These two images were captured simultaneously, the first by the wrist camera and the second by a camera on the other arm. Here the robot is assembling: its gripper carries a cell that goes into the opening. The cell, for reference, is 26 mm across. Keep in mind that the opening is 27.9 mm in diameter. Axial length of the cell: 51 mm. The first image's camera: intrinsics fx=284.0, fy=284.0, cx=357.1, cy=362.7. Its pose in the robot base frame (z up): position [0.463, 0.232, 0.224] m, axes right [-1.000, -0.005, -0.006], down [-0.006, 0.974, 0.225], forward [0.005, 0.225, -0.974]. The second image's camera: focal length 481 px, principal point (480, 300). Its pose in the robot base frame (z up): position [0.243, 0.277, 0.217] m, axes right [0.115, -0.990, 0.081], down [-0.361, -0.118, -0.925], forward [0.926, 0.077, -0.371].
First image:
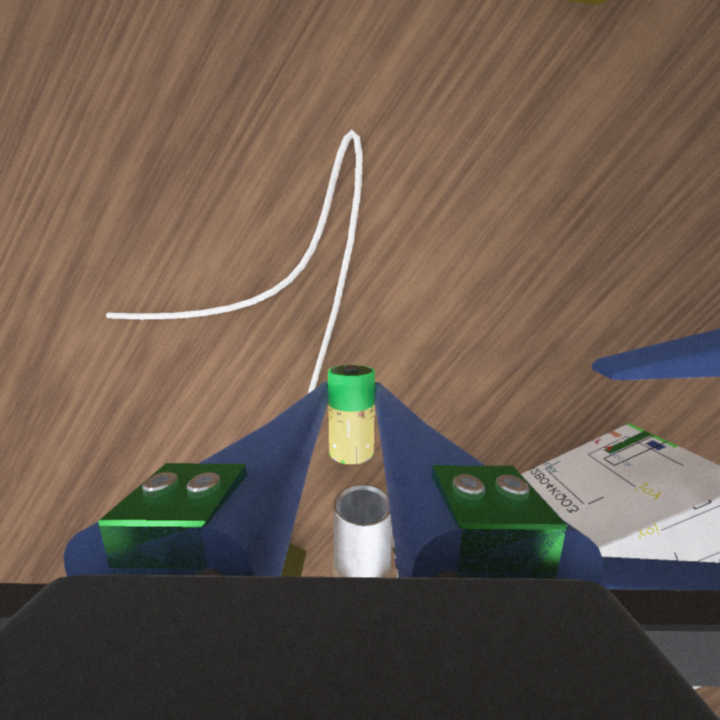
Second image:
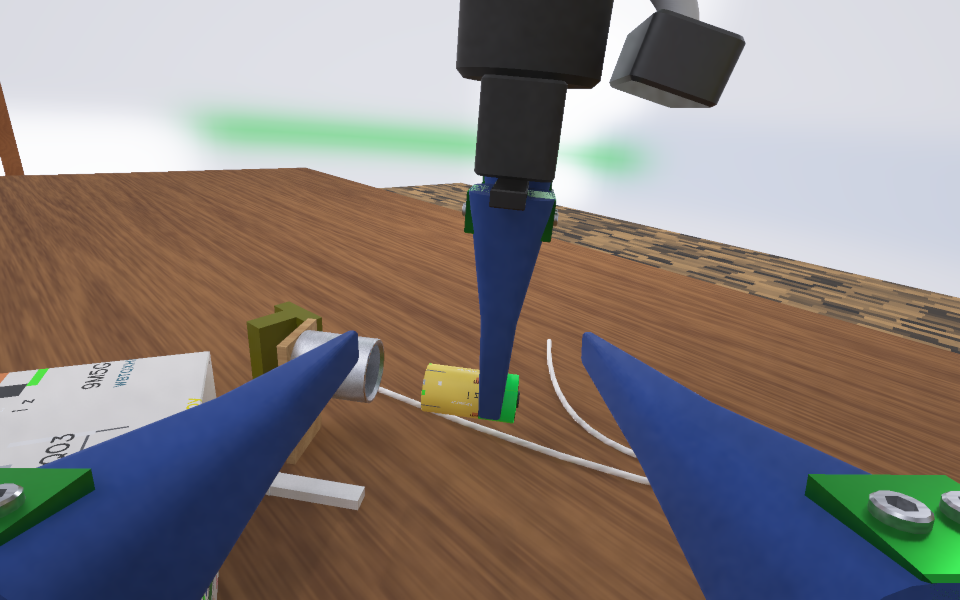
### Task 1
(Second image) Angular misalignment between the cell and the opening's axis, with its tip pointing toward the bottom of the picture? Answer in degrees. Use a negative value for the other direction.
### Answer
0.0

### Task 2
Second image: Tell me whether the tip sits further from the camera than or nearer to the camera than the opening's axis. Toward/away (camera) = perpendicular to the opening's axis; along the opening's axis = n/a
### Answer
further

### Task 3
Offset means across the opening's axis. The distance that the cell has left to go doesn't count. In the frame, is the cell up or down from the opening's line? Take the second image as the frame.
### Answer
It's down from the line in the frame.

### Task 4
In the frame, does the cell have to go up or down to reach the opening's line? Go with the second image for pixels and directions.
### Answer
It has to go up in the frame.
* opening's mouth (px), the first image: (362, 502)
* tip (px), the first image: (351, 452)
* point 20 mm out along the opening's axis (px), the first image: (363, 472)
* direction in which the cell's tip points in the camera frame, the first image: [0.00, 0.97, 0.22]
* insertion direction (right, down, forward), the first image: [0.00, 0.97, 0.22]
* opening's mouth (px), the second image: (375, 370)
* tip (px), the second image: (425, 387)
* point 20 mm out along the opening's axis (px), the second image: (411, 375)
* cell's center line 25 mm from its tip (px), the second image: (470, 393)
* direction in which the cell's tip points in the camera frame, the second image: [-0.99, -0.12, 0.08]
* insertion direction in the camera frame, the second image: [-0.99, -0.12, 0.08]
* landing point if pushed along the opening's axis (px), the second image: (378, 380)
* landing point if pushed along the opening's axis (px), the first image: (351, 491)
